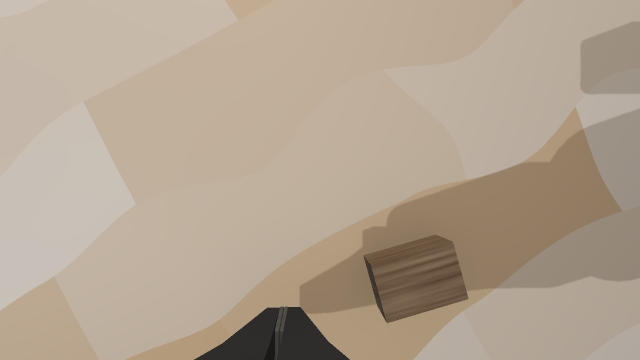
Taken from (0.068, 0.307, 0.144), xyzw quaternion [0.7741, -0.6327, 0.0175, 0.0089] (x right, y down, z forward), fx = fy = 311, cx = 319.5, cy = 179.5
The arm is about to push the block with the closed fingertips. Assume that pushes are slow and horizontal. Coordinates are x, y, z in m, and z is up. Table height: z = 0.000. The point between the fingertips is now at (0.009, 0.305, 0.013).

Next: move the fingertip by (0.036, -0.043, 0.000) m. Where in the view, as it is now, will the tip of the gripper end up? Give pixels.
(399, 256)

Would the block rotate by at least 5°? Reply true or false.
true
